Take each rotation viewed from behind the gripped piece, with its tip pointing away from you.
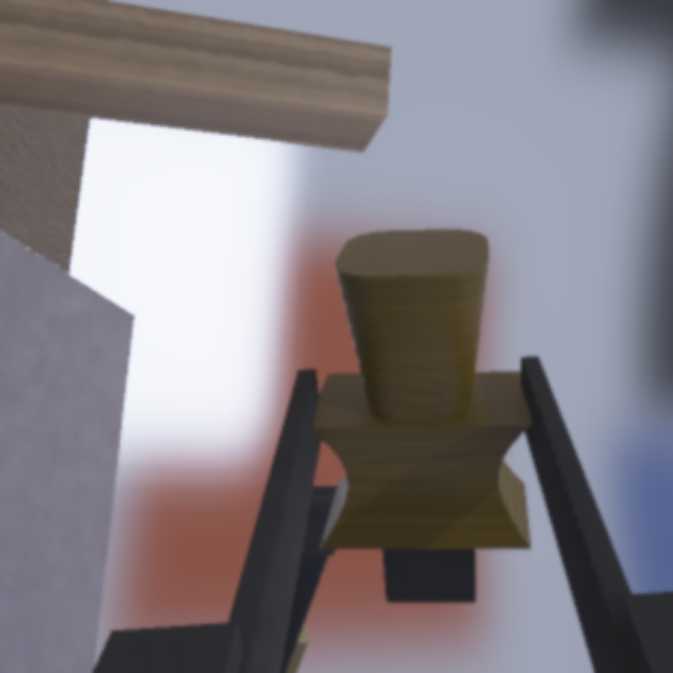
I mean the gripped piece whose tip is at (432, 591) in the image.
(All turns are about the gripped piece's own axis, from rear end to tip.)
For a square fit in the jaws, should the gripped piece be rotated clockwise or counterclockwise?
Counterclockwise
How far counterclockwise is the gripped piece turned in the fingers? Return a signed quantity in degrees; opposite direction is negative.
-6
